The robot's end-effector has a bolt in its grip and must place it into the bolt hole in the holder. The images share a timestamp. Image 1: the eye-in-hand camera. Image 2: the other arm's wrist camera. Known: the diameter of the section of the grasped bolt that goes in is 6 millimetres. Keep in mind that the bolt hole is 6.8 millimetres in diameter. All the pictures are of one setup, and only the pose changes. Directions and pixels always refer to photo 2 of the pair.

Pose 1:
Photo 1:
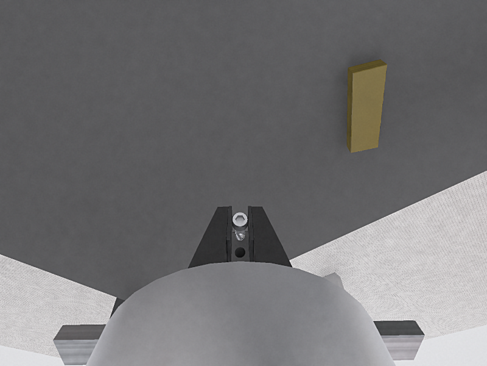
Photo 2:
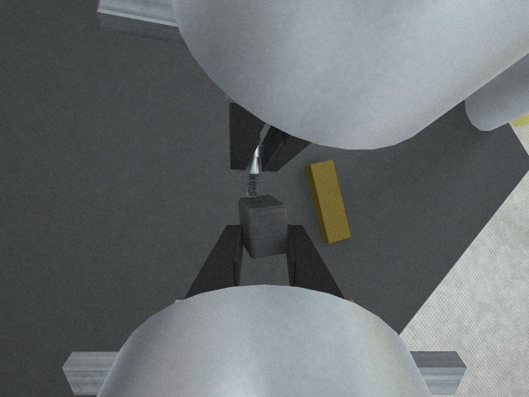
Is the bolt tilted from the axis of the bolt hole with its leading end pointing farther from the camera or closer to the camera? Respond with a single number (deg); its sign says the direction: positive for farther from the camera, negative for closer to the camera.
1

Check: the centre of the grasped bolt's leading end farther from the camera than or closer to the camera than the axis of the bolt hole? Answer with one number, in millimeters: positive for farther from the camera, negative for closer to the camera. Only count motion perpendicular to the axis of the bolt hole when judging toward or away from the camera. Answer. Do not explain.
10.1

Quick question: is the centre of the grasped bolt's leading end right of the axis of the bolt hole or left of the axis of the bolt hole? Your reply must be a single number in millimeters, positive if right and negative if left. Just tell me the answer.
-2.0

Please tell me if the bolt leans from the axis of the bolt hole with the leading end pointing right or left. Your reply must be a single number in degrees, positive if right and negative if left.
-9

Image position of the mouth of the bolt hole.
(255, 201)

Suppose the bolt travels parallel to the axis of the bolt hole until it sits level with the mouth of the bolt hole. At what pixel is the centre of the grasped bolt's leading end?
(251, 197)

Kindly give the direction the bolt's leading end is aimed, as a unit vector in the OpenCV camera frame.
[-0.09, 0.97, 0.23]

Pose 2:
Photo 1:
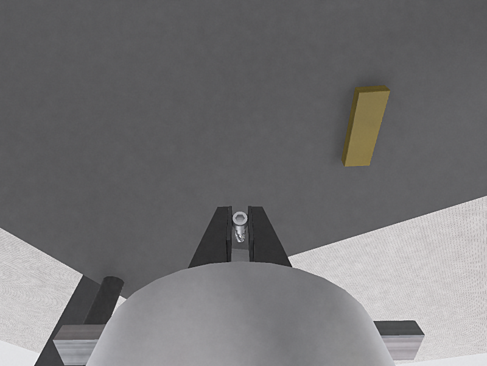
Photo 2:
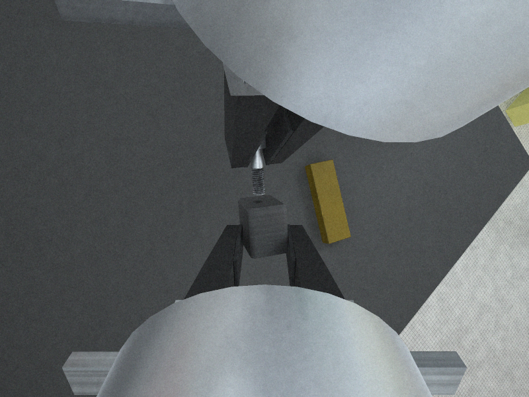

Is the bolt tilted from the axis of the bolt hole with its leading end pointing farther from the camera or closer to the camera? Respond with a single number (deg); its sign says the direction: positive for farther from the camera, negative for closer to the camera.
1

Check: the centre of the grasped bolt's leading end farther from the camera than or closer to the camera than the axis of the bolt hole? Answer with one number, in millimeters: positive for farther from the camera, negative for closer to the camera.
-6.3

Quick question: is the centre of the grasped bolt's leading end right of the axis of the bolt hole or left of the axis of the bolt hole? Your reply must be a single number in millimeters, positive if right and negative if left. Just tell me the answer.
1.8

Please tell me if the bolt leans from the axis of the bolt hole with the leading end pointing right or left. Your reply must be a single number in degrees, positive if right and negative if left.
0

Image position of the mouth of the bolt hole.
(255, 201)

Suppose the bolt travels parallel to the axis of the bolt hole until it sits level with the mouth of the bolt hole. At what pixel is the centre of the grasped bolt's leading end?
(259, 204)

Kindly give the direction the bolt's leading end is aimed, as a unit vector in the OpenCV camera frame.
[0.06, 0.97, 0.24]
